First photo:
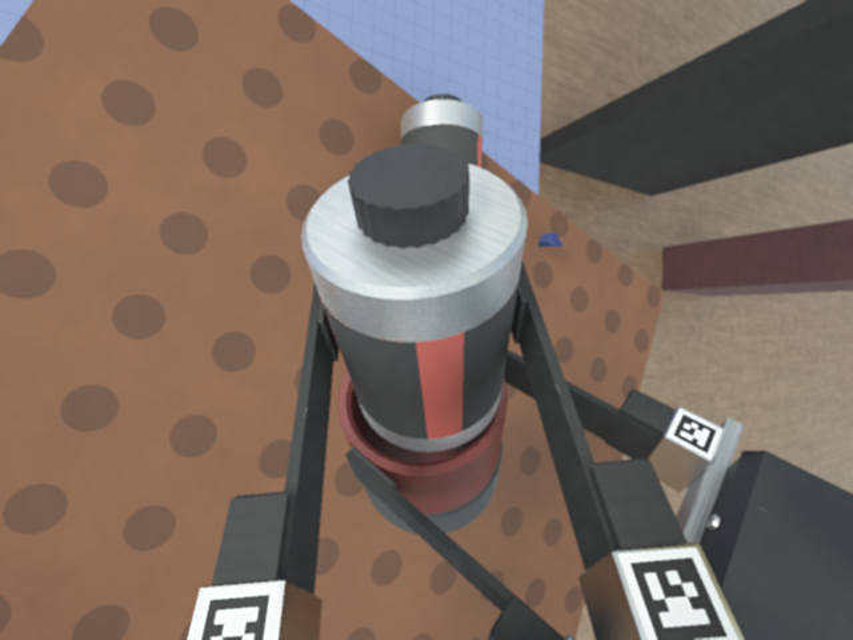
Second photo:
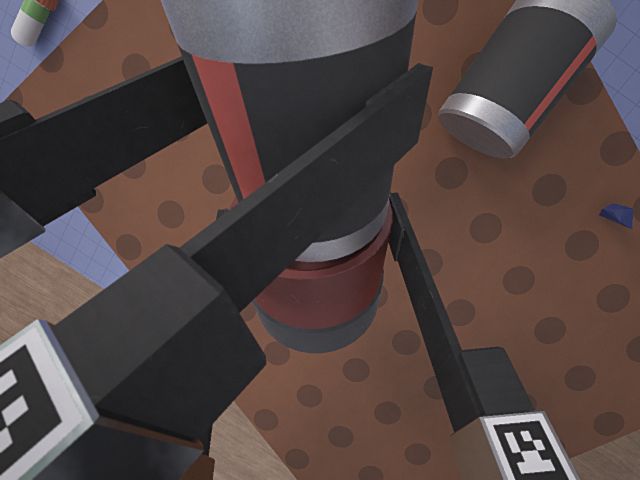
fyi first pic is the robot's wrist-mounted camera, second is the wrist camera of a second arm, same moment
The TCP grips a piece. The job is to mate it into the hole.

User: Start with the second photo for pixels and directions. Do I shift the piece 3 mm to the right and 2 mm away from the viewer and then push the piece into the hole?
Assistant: No. That move goes the wrong way. Move the piece 3 mm to the left and 2 mm away from the viewer. Then guide it straight in.
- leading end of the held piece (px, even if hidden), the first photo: (429, 384)
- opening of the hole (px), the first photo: (421, 391)
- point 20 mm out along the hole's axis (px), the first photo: (418, 365)
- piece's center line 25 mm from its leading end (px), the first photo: (426, 352)
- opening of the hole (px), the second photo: (308, 209)
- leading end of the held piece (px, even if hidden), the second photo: (315, 206)
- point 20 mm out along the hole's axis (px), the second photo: (305, 175)
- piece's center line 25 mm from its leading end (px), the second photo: (310, 162)
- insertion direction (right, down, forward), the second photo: [0.06, 0.65, 0.75]
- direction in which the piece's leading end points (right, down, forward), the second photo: [0.09, 0.64, 0.77]
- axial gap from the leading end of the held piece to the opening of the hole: 3 mm
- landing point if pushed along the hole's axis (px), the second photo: (316, 211)
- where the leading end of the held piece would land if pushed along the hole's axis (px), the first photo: (429, 388)
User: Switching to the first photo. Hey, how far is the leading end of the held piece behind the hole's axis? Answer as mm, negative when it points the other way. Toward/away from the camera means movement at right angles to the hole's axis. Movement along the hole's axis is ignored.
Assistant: +1
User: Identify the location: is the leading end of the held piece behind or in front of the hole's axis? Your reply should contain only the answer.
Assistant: behind
